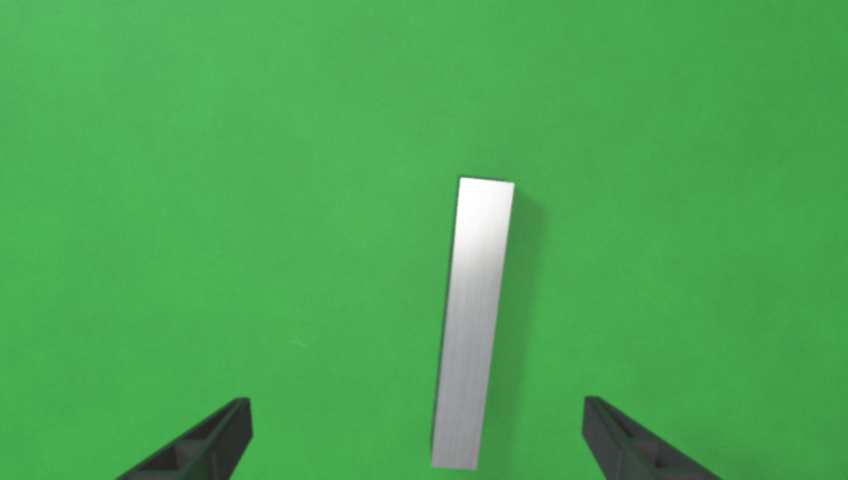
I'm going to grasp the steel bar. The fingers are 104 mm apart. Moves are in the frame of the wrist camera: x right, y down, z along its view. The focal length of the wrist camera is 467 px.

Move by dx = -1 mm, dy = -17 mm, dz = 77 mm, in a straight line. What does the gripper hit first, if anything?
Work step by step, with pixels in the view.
Path of the gripper's tip: [418, 415] to [418, 319]
Height above the table: 73 mm to -6 mm
After 74 mm, a finger hits the table at [531, 310].
Answer: The table

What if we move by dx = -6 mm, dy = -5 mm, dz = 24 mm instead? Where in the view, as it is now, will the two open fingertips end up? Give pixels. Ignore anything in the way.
[260, 378] and [544, 376]

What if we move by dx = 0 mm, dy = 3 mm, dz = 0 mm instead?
[252, 424] and [582, 423]
